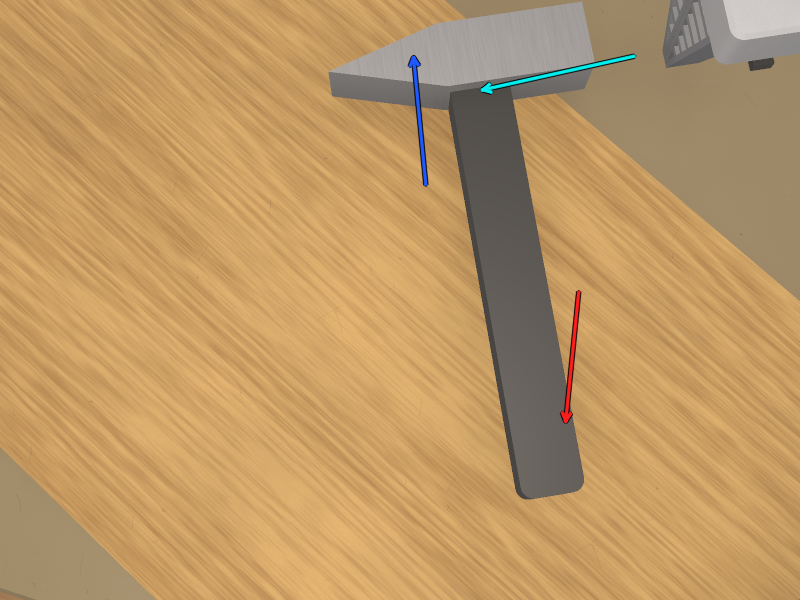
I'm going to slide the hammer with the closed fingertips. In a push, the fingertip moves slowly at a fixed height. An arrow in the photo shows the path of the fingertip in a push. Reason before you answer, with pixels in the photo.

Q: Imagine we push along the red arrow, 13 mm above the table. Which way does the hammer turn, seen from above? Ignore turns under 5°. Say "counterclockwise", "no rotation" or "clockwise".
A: Center of mass: (485, 82)
Path: (578, 292) to (565, 421)
Looking along the push, its line passes 55 mm left of the center of mass.
The fingertip meets that side 74° from head-on, so it slides along it, and the force ends up near the center of mass.
Answer: no rotation
